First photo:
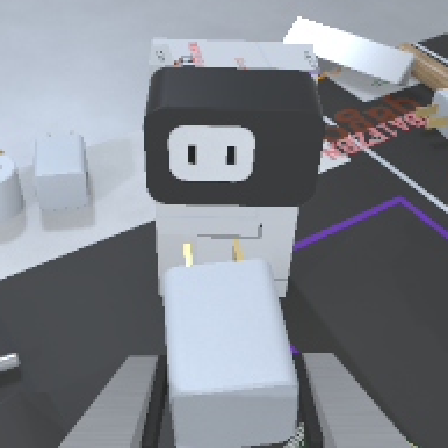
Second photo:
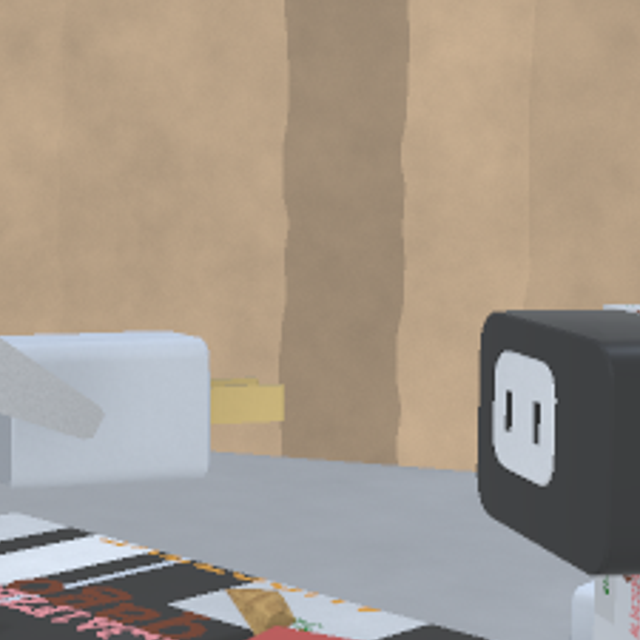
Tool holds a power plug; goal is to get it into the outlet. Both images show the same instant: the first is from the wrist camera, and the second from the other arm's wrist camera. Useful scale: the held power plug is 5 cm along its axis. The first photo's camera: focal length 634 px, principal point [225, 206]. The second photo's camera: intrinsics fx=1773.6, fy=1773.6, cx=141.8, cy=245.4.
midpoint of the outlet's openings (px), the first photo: [211, 155]
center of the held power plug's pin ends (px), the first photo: [211, 249]
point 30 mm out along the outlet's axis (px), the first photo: [210, 217]
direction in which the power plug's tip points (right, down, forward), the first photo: [-0.12, -0.66, 0.74]
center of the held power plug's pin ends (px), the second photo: [270, 398]
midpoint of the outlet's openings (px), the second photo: [522, 417]
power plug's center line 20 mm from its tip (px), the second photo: [162, 403]
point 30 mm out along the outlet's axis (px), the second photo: [364, 420]
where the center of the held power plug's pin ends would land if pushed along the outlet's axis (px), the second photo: [523, 393]
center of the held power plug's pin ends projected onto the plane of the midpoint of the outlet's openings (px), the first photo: [212, 144]
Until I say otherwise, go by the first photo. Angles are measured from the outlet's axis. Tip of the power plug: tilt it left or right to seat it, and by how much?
Right by 6°
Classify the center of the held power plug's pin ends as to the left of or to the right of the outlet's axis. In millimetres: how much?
right, 0.3 mm
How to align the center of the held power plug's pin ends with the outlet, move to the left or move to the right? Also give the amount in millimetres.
left, 0.3 mm
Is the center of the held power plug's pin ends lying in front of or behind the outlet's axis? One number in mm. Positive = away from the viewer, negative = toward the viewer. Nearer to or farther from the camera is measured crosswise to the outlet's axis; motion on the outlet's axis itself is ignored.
-4.3
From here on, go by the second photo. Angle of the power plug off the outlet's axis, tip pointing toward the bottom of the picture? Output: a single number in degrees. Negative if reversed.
-1
